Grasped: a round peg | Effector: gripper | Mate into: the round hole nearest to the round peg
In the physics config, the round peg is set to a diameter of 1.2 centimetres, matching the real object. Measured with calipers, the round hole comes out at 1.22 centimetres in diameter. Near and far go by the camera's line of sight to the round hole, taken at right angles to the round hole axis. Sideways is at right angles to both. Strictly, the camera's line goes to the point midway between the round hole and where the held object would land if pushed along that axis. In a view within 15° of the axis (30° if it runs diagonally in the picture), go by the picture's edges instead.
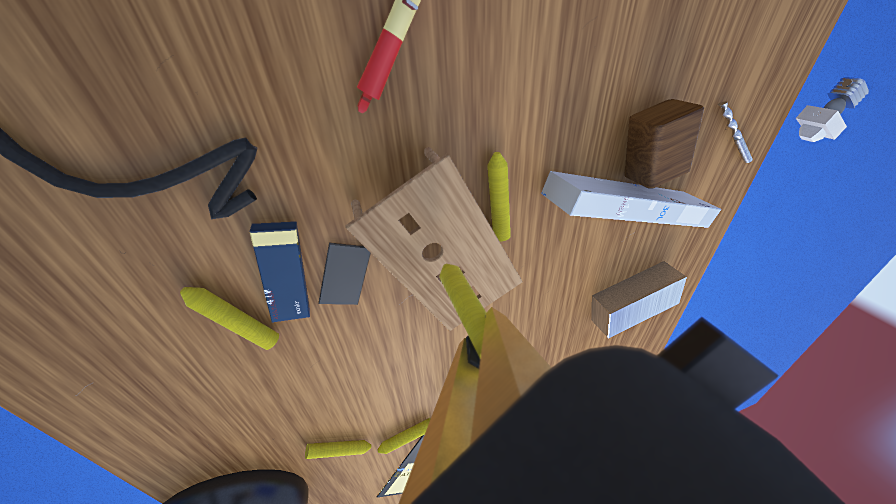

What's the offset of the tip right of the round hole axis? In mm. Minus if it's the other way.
2.8
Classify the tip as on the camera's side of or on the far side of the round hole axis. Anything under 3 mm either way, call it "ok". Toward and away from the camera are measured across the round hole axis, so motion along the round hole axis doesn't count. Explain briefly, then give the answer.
Tip at (445, 266), round hole at (432, 252)
Gap along the axis ≈ 11.5 mm
Pushed straight in, it lands at (439, 254)
Its miss has a component of 5.3 px away from the camera
Scale that way ≈ 1.37 px/mm
Offset = 5.3 / 1.37 = 3.9 mm
=> far side
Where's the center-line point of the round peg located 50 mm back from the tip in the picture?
(483, 334)
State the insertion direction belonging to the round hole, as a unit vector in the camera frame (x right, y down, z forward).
[-0.33, -0.55, 0.77]
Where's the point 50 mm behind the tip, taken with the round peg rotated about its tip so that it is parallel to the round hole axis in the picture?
(483, 334)
